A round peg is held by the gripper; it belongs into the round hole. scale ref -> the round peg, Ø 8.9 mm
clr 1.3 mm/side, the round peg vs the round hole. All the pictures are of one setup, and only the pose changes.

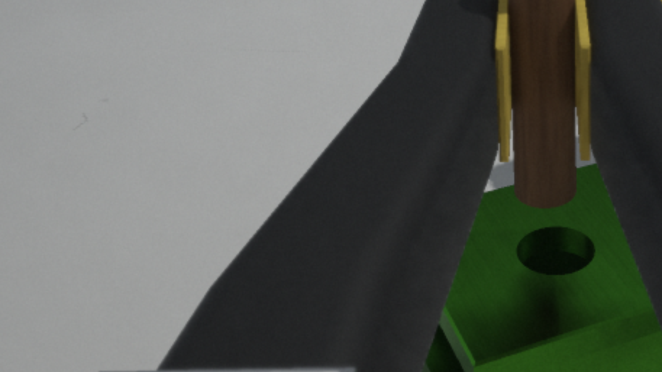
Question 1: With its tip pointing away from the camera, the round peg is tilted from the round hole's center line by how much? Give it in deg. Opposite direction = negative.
0.0
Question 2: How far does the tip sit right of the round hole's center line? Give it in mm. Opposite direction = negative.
-1.4
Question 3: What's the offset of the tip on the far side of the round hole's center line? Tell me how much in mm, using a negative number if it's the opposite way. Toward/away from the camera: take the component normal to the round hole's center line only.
+0.9
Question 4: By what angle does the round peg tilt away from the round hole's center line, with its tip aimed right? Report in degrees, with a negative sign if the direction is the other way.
0.0
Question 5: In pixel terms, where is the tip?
(545, 190)
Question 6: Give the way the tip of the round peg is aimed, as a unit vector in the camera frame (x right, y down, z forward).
[0.03, 0.91, 0.42]
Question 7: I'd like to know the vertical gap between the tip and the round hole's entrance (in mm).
10.0

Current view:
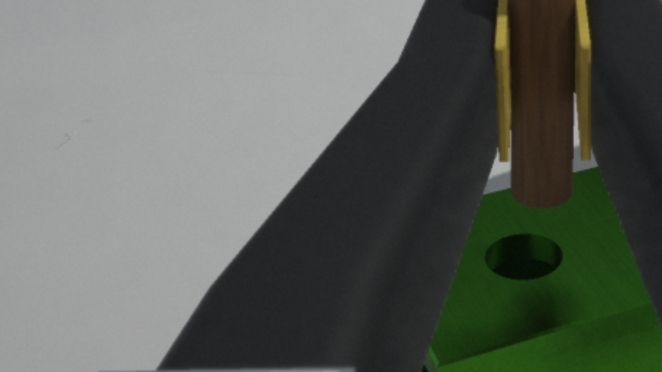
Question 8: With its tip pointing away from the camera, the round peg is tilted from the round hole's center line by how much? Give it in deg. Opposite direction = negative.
+2.8
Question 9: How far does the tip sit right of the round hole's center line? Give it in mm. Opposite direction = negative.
+2.9
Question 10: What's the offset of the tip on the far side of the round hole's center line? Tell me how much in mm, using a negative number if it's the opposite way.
+0.3
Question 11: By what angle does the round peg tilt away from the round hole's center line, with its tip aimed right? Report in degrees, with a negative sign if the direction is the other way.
-1.3
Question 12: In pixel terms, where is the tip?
(541, 190)
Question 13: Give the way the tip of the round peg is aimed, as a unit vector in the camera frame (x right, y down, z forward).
[0.00, 0.90, 0.43]
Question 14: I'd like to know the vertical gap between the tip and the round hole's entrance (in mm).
11.1
